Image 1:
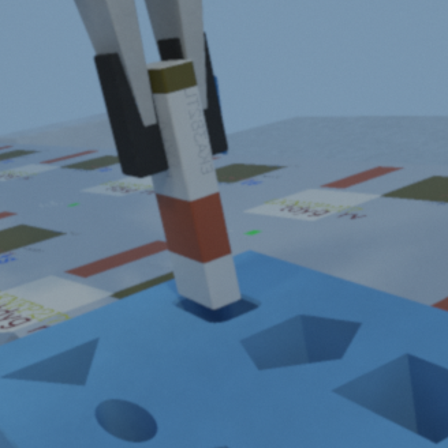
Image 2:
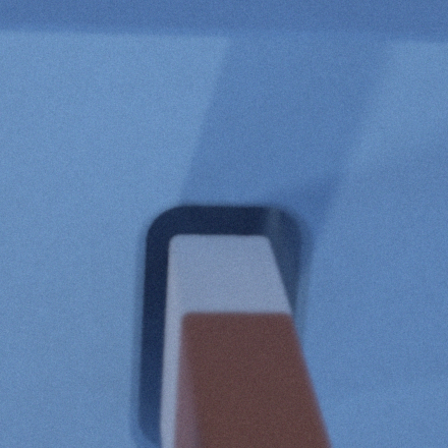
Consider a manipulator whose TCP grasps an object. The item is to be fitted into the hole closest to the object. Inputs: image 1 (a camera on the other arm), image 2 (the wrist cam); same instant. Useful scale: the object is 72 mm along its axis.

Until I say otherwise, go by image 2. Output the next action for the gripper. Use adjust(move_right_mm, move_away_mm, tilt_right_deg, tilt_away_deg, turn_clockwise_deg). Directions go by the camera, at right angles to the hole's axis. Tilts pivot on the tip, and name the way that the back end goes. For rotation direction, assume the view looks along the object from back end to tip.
adjust(0.6, 1.7, 0, 0, 0)
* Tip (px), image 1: (208, 296)
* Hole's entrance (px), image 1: (215, 302)
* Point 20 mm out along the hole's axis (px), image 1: (202, 243)
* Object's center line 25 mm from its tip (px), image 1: (192, 220)
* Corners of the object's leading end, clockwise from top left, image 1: (177, 293), (204, 283), (242, 298), (214, 310)
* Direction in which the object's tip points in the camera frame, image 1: [0.20, 0.91, 0.37]
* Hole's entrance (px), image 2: (218, 337)
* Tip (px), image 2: (213, 336)
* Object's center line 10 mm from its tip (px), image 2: (223, 392)
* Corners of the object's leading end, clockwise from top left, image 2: (170, 233), (269, 235), (253, 432), (160, 432)
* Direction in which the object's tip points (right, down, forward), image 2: [-0.05, -0.32, 0.95]
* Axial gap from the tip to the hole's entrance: 2.3 mm
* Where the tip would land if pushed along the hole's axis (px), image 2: (211, 324)
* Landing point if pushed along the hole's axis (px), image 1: (210, 302)
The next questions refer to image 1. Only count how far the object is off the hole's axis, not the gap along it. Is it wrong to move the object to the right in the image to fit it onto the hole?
No
